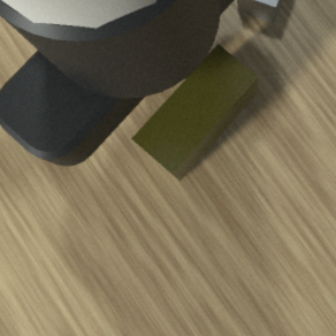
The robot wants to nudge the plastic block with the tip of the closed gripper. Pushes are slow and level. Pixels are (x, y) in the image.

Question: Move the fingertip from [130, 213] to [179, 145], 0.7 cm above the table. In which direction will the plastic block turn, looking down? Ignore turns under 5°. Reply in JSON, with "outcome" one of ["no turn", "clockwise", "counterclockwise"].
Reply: {"outcome": "no turn"}
